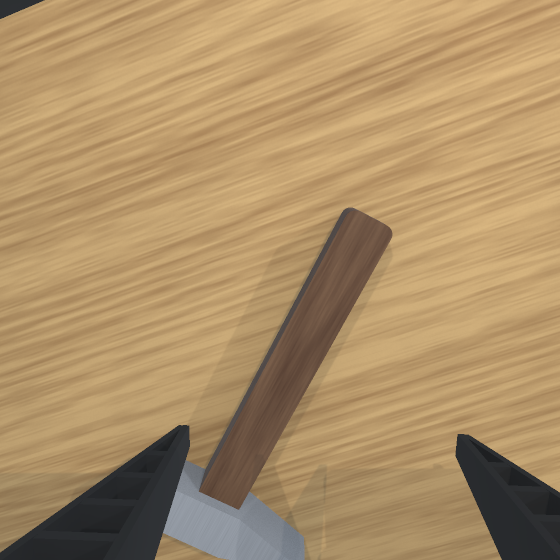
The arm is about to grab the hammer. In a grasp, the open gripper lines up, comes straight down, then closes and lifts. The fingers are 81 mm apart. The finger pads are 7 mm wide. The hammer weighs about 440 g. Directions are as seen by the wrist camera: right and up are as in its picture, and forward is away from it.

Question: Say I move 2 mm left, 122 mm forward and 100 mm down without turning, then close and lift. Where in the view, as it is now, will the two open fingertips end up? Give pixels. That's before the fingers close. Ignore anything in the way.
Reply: (226, 545) and (372, 551)

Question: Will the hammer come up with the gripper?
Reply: No.

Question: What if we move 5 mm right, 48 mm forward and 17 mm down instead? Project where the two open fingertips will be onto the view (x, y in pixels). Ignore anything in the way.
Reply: (223, 439) and (424, 445)

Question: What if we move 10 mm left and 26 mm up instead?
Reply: (157, 351) and (423, 358)
